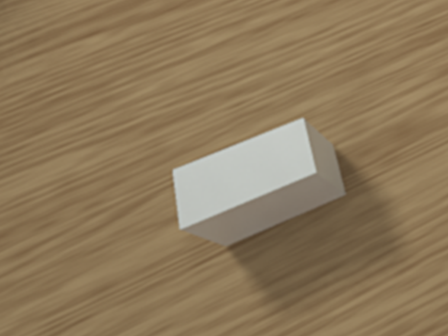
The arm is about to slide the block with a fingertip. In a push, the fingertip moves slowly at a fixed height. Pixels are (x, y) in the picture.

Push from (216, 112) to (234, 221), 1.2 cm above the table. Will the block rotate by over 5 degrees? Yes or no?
Yes
